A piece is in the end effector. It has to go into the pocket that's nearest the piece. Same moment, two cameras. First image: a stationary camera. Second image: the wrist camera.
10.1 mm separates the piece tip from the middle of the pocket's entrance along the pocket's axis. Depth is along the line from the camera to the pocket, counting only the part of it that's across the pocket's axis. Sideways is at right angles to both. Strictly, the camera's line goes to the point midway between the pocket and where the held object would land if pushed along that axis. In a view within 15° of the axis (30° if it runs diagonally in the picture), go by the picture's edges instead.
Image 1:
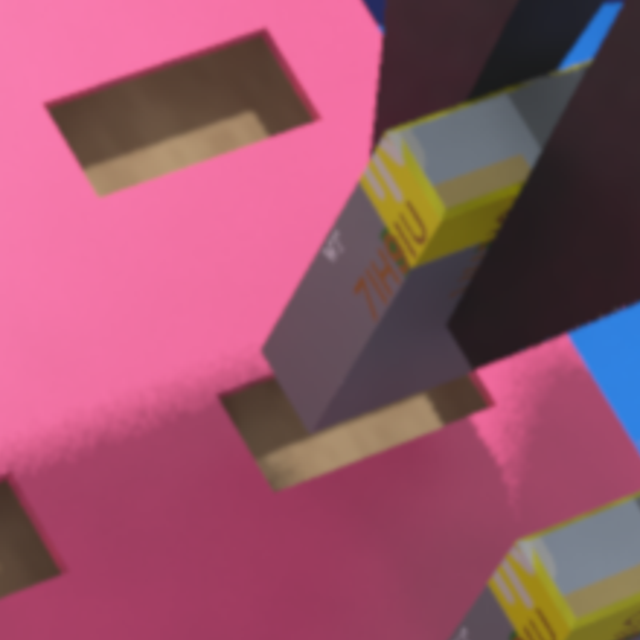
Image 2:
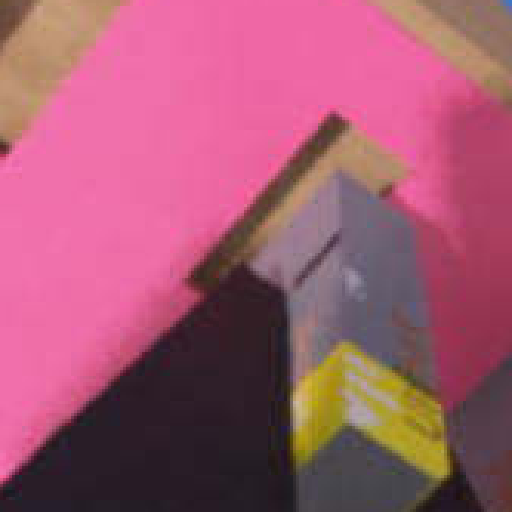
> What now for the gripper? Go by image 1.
It's lined up and straight, so slide it straight in.
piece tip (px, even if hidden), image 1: (389, 355)
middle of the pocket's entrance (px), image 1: (357, 399)
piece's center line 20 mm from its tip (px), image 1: (453, 252)
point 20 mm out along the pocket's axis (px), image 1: (419, 300)
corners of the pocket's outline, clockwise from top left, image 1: (215, 394), (439, 309), (497, 405), (273, 492)
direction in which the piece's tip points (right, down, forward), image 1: [-0.32, 0.43, 0.85]
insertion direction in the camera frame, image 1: [-0.32, 0.43, 0.85]
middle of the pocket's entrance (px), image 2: (296, 228)
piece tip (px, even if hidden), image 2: (298, 276)
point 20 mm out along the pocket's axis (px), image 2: (293, 323)
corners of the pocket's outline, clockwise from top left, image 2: (332, 109), (416, 171), (263, 337), (180, 283)
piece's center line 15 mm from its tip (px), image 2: (296, 355)
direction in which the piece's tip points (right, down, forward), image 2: [-0.03, -0.41, 0.91]
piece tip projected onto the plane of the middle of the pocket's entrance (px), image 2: (299, 231)
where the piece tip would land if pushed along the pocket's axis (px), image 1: (358, 404)
